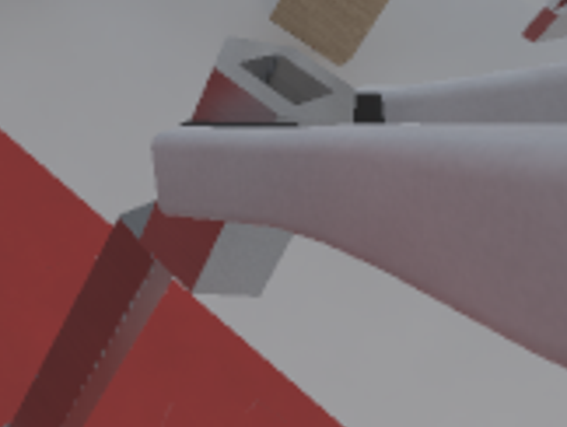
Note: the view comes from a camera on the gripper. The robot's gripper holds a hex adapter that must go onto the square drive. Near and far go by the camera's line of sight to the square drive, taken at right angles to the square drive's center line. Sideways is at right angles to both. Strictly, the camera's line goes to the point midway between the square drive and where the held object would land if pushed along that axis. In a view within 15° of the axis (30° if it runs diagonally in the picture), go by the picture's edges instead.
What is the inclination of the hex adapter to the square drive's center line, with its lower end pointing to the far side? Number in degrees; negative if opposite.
-2
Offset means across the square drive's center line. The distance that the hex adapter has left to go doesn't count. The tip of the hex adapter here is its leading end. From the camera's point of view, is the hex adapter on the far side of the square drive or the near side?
The near side
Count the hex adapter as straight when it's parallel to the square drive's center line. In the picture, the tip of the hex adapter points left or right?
right
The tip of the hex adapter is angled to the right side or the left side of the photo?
It is angled to the right side.
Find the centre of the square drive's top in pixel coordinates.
[157, 228]
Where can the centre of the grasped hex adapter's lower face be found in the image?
[204, 248]
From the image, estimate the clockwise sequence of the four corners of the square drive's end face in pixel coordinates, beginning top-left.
[117, 215], [158, 199], [197, 241], [157, 259]
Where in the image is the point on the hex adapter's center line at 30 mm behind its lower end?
[284, 82]
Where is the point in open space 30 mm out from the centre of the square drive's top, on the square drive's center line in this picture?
[241, 79]
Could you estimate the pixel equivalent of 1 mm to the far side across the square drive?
4.1
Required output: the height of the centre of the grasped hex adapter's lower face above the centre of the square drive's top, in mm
3.6 mm
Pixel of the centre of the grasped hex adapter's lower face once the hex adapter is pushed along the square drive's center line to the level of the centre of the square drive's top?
[194, 264]
